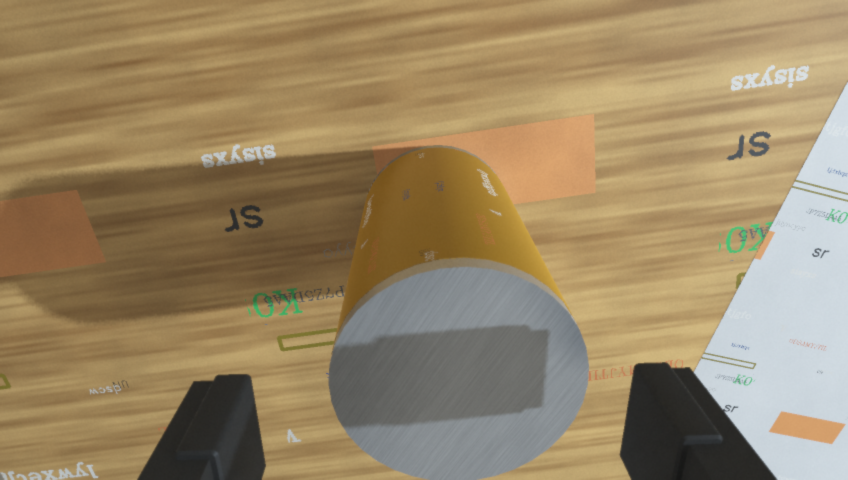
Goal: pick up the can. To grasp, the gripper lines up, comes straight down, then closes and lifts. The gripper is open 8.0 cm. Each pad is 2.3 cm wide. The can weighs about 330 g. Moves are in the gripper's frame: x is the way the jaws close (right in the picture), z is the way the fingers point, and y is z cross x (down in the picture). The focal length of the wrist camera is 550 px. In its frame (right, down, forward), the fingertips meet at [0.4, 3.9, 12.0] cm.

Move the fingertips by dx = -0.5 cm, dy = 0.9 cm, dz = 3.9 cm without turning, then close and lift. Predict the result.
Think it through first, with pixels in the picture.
Open fingertips: [278, 353] and [554, 345]
Their height above the table: 10.2 cm
Way in: a finger hits the can at [585, 348].
Answer: A finger hits the can on the way in.
